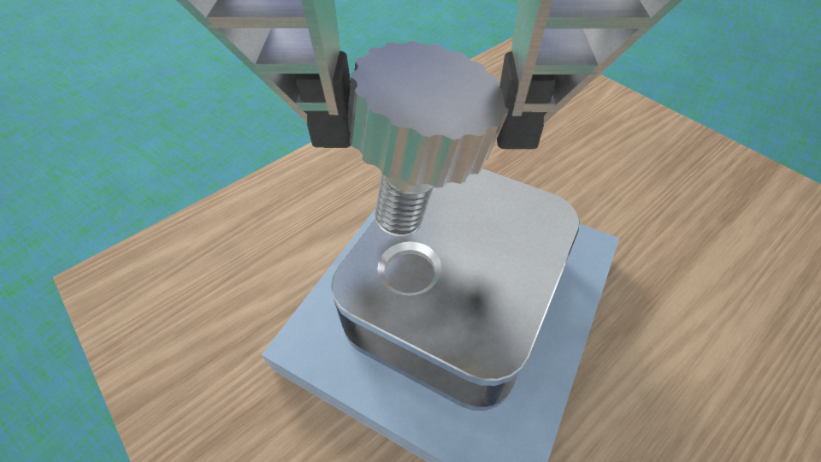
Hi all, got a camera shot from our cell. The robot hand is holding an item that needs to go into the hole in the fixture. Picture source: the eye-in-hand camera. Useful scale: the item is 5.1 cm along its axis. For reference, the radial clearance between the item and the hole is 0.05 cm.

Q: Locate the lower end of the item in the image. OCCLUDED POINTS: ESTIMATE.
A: (397, 219)
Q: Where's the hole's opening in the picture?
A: (409, 267)
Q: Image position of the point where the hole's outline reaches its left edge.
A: (383, 268)
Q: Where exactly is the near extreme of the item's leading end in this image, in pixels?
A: (398, 236)
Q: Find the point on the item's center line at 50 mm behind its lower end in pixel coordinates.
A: (431, 88)
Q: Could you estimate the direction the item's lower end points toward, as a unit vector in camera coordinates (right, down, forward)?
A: [-0.19, 0.60, 0.77]
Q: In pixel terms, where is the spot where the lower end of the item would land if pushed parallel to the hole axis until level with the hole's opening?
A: (398, 237)
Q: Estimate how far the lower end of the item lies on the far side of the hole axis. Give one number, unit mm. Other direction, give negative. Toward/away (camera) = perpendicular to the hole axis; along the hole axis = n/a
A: 12.6
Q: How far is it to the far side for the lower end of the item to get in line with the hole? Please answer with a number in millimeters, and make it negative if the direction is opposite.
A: -12.6
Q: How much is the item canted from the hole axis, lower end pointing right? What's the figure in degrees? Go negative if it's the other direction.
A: -11.5
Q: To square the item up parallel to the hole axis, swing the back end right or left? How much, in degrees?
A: left, 11.5°
